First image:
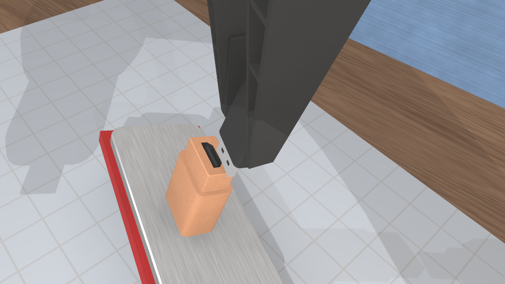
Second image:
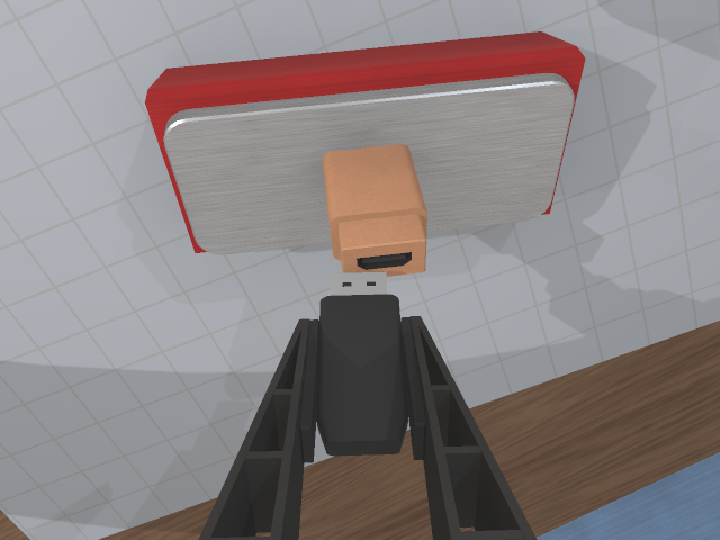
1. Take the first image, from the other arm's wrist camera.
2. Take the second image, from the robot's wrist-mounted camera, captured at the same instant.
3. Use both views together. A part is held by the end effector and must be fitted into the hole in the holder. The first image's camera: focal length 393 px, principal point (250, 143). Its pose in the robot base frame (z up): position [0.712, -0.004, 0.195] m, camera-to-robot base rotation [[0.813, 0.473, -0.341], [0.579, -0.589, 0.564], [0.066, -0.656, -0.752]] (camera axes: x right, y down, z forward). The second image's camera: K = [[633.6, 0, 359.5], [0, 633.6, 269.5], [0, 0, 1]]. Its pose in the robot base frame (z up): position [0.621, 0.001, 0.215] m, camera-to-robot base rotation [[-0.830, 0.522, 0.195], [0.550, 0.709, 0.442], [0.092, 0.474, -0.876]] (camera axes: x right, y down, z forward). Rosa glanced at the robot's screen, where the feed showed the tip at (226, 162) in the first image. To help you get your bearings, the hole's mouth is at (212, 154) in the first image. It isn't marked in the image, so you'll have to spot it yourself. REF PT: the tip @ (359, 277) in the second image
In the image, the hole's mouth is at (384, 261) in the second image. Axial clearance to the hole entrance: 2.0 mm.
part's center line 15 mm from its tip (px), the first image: (240, 138)
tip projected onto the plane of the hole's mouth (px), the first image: (225, 166)
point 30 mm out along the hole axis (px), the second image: (402, 355)
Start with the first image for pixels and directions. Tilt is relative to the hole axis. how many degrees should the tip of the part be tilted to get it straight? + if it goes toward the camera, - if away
+4°
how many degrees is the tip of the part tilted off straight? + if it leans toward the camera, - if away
-4°
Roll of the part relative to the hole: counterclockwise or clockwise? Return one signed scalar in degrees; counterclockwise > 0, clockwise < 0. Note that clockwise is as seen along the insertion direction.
-2
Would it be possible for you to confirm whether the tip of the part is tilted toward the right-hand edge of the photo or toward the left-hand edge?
It is tilted toward the left-hand edge.
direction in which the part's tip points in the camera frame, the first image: [-0.38, 0.64, 0.67]
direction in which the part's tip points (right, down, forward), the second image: [-0.02, -0.73, 0.69]
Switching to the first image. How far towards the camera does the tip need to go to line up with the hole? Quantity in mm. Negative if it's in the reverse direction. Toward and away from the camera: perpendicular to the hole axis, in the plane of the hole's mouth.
-3.6
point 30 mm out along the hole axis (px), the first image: (235, 97)
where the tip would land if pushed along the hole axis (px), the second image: (358, 272)
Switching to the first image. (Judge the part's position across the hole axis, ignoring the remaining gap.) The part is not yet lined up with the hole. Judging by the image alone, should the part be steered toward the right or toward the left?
Toward the left
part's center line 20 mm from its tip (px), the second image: (360, 339)
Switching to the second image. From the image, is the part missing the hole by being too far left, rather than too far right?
Yes
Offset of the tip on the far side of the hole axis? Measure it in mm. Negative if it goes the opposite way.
2.3
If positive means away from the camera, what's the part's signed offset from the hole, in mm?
+2.3 mm
